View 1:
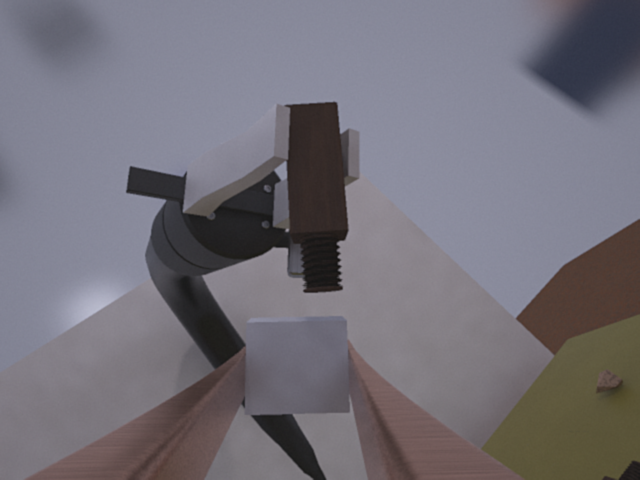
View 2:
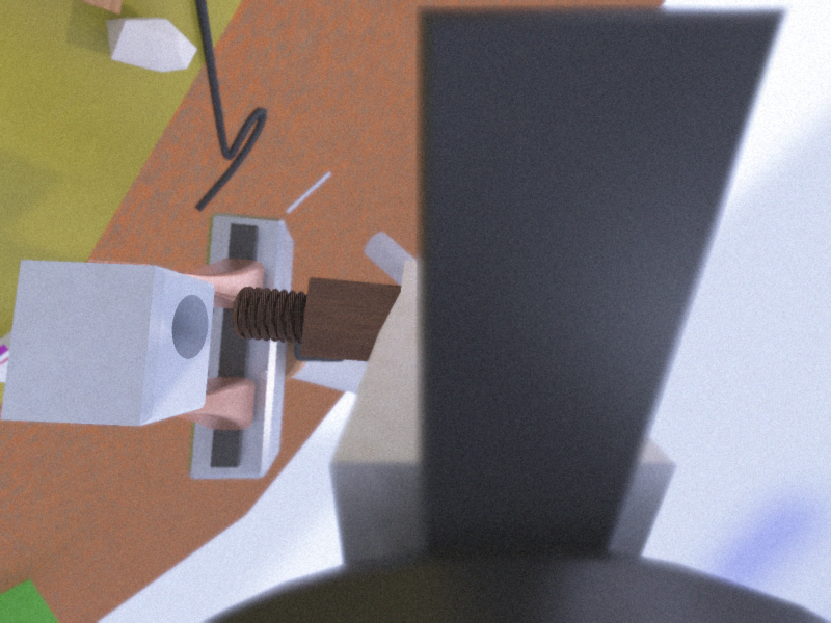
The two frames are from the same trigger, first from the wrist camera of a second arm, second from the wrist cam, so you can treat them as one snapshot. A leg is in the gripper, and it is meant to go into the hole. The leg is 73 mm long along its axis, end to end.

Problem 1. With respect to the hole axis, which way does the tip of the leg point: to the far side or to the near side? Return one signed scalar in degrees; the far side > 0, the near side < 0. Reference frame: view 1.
0.5
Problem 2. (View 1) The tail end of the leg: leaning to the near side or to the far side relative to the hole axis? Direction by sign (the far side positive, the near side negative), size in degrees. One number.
-0.5
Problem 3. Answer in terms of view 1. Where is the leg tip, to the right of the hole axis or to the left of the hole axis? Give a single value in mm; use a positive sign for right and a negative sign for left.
5.1
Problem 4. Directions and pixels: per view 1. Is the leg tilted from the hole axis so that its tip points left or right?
right
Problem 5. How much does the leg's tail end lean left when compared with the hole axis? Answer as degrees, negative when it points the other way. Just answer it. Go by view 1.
2.7
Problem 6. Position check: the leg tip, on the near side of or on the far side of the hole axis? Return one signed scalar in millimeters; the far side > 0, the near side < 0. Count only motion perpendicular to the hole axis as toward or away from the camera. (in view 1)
-10.1
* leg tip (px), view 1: [323, 291]
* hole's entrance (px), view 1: [310, 316]
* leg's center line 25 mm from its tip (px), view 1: [318, 227]
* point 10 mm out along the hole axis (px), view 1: [310, 291]
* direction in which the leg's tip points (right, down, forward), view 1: [0.07, 0.98, -0.19]
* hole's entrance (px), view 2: [191, 326]
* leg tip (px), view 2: [243, 312]
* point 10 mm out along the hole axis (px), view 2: [228, 328]
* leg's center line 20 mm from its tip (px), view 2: [310, 318]
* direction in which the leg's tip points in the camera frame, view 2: [-1.00, -0.09, 0.00]
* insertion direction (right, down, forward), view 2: [-1.00, -0.04, 0.00]
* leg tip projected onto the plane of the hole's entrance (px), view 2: [211, 310]
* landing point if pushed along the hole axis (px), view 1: [323, 316]
